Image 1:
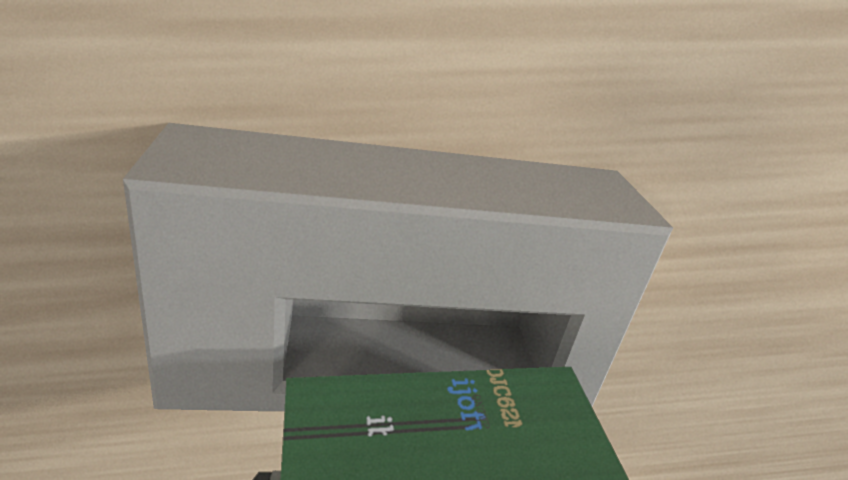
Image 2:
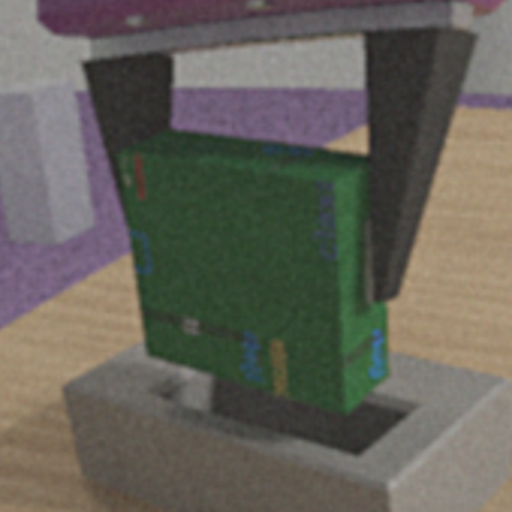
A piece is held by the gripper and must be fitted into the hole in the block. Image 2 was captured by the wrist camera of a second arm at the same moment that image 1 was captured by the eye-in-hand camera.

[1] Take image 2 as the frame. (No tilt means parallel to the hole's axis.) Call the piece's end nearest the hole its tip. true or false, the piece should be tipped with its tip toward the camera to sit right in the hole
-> true
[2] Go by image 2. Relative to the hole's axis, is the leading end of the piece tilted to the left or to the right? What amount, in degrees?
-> 1° left
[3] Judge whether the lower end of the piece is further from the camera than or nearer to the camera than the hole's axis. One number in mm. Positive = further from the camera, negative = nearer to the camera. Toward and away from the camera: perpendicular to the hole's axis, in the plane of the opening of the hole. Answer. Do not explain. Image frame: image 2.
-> -2.9
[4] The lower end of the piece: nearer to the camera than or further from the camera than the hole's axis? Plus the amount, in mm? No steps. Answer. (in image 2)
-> 2.9 mm nearer
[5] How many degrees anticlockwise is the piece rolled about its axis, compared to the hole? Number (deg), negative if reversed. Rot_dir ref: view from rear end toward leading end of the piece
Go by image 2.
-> +3
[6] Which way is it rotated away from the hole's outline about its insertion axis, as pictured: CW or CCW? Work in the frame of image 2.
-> CCW
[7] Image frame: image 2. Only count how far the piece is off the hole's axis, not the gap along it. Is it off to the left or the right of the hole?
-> left
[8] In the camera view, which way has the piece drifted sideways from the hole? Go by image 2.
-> To the left
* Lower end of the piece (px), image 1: (430,402)
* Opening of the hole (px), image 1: (427,354)
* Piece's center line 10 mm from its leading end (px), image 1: (439,443)
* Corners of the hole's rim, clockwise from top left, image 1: (284,305), (574,320), (545,394), (281,387)
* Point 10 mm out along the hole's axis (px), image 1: (433,387)
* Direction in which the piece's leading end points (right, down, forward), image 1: [-0.16, -0.55, 0.82]
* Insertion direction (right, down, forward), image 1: [-0.11, -0.53, 0.84]
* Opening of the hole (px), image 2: (277,398)
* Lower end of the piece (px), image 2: (263,366)
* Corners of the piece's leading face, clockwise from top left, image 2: (146,357), (194,325), (389,376), (345,415)
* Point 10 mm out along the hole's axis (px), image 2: (273,361)
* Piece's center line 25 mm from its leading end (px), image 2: (254,270)
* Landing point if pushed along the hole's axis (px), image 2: (267,404)
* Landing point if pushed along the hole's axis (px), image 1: (424,367)
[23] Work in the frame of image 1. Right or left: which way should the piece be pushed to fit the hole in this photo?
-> It should be pushed to the right.
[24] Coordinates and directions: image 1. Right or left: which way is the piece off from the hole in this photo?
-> It's off to the left.
